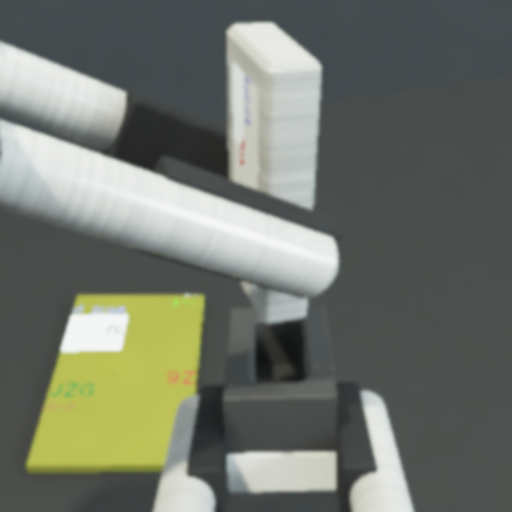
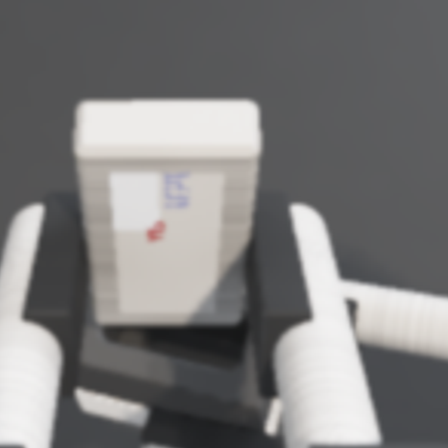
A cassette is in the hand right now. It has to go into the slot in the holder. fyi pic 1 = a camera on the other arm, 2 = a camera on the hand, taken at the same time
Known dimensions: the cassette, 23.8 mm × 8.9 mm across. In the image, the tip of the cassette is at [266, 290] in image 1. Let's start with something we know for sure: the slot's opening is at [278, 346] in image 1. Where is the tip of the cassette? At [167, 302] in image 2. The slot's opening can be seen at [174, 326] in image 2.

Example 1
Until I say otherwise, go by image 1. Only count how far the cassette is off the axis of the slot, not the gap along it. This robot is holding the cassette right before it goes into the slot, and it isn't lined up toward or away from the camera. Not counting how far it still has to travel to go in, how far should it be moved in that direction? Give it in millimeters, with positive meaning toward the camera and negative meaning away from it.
-1.2 mm

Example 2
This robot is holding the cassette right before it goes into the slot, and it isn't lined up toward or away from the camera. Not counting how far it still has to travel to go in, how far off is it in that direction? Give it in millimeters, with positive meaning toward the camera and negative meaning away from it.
+1.2 mm

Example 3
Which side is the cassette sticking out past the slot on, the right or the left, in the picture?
left

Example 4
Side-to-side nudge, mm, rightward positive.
2.3 mm

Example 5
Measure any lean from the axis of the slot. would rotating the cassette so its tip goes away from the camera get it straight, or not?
no

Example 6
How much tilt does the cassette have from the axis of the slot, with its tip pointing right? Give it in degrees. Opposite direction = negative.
-3

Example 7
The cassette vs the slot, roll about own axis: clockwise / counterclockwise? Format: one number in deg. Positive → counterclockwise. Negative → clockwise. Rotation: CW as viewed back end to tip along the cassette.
18

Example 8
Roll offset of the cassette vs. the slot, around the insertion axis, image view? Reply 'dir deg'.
ccw 18
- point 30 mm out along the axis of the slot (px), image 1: [275, 211]
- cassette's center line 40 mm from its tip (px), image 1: [270, 91]
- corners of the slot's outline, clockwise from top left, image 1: [254, 318], [302, 317], [307, 380], [252, 381]
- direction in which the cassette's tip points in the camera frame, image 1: [-0.03, 0.80, 0.60]
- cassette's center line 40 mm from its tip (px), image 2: [167, 160]
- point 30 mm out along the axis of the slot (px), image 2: [150, 238]
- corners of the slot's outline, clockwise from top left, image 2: [117, 285], [252, 315], [236, 371], [97, 337]
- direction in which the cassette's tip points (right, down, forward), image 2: [0.01, 0.62, 0.79]
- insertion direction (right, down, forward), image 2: [0.14, 0.61, 0.78]
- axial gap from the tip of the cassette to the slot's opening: 13.8 mm
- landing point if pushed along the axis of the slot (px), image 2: [177, 339]
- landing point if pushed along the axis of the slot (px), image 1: [268, 350]

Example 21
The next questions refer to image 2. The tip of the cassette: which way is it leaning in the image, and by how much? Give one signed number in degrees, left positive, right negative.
7°
